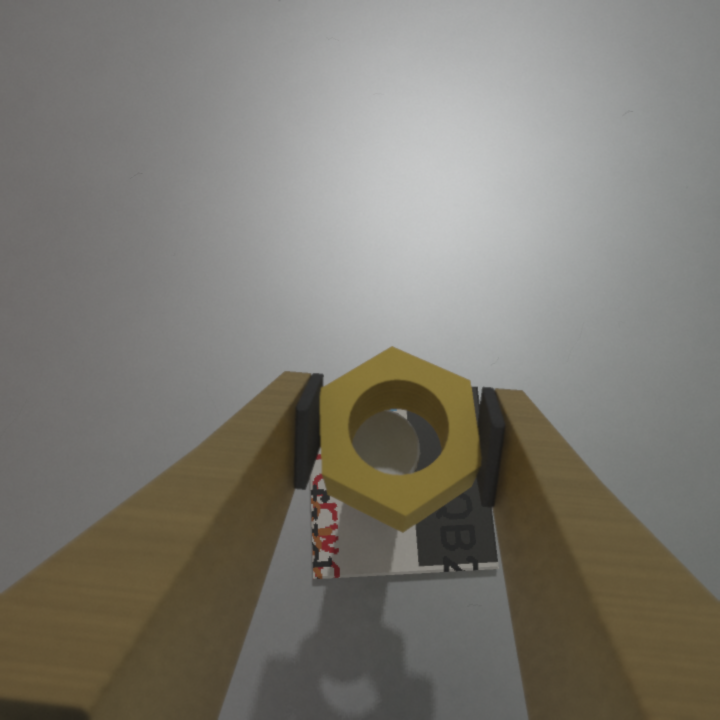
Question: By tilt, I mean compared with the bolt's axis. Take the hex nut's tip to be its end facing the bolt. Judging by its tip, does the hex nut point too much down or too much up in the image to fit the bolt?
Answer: down

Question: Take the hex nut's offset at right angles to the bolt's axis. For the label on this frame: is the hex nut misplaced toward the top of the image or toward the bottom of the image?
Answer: Bottom

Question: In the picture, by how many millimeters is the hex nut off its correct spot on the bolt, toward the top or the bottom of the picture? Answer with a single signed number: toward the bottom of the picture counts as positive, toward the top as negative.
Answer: +2 mm

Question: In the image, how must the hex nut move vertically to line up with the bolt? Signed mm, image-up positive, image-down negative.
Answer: +2 mm

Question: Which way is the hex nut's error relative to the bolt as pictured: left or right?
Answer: Right

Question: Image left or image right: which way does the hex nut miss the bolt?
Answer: Image right
